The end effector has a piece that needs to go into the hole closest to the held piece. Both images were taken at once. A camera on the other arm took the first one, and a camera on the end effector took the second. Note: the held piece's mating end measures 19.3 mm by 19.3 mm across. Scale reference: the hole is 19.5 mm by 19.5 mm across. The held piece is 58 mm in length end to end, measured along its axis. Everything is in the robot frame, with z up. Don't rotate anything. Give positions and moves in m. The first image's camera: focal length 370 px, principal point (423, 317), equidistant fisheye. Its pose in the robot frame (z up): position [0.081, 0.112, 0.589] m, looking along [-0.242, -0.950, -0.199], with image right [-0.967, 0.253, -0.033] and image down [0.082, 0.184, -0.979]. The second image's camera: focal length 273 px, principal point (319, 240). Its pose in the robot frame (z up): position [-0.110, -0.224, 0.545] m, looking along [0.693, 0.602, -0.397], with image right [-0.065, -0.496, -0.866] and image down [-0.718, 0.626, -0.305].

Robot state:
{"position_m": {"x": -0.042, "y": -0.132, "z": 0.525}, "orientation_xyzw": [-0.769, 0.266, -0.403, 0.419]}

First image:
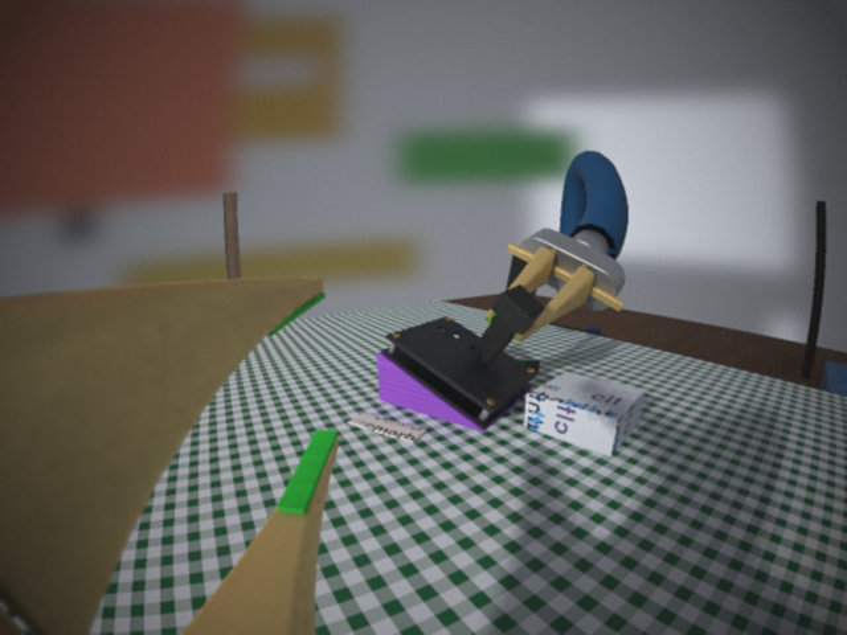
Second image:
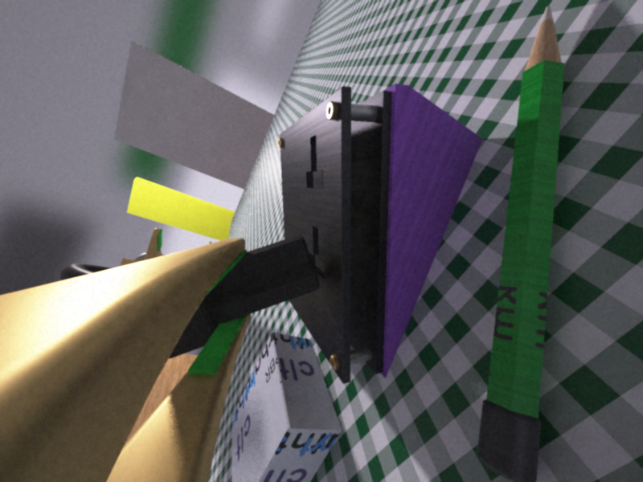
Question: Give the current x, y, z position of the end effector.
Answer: {"x": -0.042, "y": -0.132, "z": 0.525}
